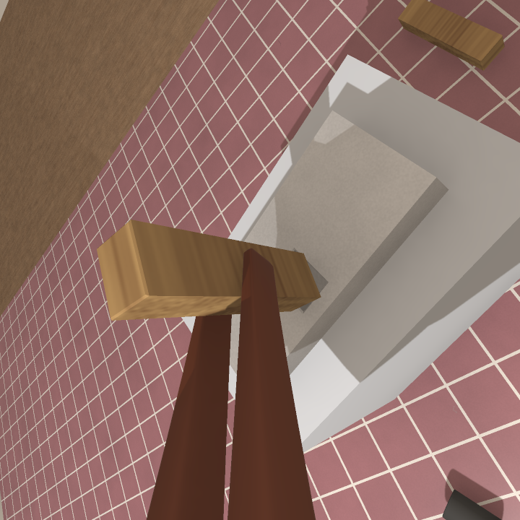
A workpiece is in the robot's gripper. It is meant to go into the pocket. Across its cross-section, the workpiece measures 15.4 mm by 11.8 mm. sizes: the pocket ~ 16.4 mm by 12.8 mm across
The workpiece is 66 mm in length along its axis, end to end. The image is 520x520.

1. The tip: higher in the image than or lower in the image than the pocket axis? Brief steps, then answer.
Tip at [298, 282], pocket at [298, 280]
Gap along the axis ≈ 1.4 mm
Pushed straight in, it lands at [300, 282]
Its miss has a component of 2.2 px down in the image
Scale that way ≈ 3.04 px/mm
Offset = 2.2 / 3.04 = 0.7 mm
So: lower
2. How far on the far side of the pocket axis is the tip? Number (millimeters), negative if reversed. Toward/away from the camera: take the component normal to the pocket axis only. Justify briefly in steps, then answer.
Tip at [298, 282], pocket at [298, 280]
Gap along the axis ≈ 1.4 mm
Pushed straight in, it lands at [300, 282]
Its miss has a component of 2.3 px closer to the camera
Scale that way ≈ 2.58 px/mm
Offset = 2.3 / 2.58 = 0.9 mm
So: -0.9
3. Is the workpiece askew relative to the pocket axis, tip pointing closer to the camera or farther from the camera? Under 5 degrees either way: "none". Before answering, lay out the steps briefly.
Tip at [298, 282]
50 mm back along its center line: [183, 274]
If it were straight, that would be at [177, 273]
The difference has a component of 6.0 px closer to the camera
At about 2.96 px/mm, that's 6.0 / 2.96 = 2.0 mm
Its back end leans asin(2.0 / 50) = 2° that way, so its tip points farther from the camera
So: none
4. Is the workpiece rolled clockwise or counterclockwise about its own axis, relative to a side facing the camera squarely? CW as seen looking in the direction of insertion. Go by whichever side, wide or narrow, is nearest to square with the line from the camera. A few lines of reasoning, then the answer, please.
Across its tip, its midline runs from [290, 261] to [306, 304]
Square to the camera, that would run from [299, 259] to [296, 306]
So it's rolled about 28° counterclockwise
So: counterclockwise
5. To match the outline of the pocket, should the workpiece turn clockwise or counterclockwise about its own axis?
counterclockwise
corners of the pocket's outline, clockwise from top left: [294, 249], [326, 282], [302, 311], [273, 278]
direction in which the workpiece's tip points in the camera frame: [0.59, 0.08, 0.81]
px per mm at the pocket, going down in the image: 3.0
